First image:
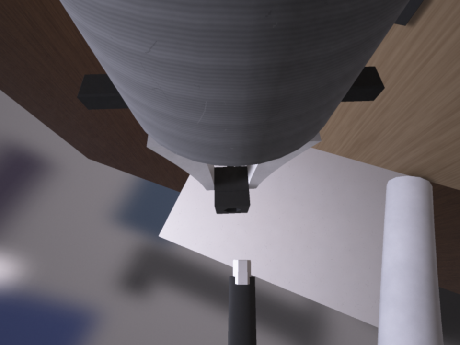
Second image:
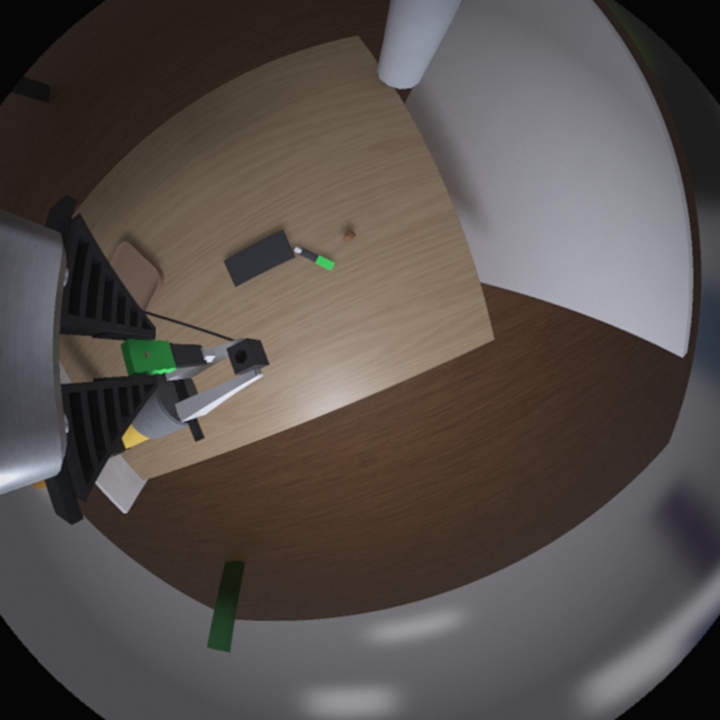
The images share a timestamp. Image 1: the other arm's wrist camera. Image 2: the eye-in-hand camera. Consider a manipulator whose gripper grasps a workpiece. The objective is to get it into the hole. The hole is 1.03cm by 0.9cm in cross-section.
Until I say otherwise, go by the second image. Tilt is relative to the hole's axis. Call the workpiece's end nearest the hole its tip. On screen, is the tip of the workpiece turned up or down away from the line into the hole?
up
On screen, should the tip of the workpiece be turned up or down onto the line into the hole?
down
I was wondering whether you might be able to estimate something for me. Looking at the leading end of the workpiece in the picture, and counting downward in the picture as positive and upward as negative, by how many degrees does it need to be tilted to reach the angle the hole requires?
+2°
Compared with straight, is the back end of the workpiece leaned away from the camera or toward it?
Toward the camera
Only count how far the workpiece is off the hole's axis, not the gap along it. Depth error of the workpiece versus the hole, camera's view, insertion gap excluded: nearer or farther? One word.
farther
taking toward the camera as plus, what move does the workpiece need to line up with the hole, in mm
+8 mm
